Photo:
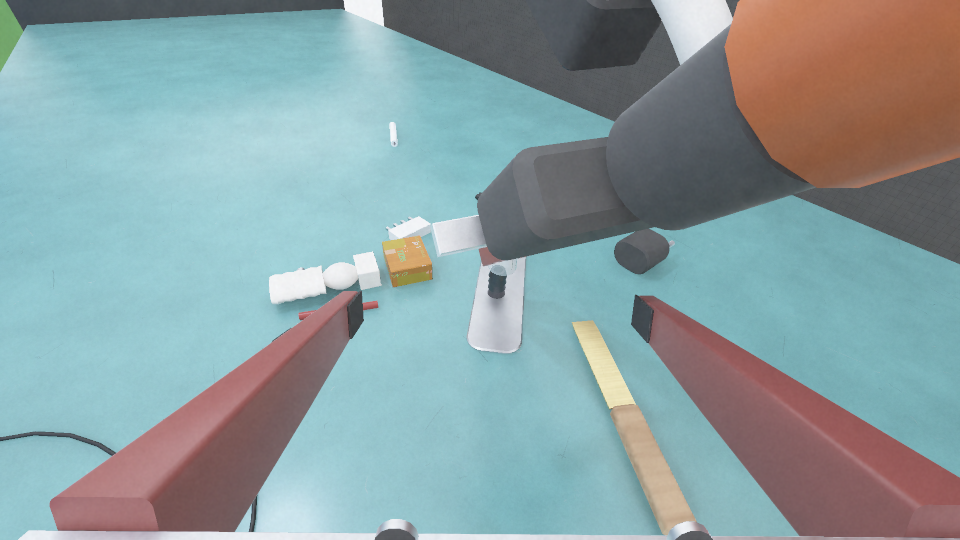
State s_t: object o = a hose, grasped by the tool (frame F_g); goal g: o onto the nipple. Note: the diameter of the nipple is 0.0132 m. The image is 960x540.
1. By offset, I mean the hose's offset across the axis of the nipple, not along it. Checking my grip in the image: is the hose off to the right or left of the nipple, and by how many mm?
Right, 3 mm
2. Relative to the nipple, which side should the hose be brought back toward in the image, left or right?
Left
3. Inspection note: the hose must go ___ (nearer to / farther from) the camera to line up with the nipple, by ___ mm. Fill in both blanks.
Farther from, 8 mm
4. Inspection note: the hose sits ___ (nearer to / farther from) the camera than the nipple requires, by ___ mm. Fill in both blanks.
Nearer to, 8 mm
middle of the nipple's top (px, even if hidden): [498, 269]
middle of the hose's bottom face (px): [502, 267]
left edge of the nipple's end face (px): [491, 268]
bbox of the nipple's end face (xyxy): [491, 265, 505, 274]
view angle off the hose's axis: 51.0 degrees
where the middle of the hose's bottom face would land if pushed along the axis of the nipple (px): [501, 277]
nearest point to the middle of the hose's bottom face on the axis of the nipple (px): [499, 259]
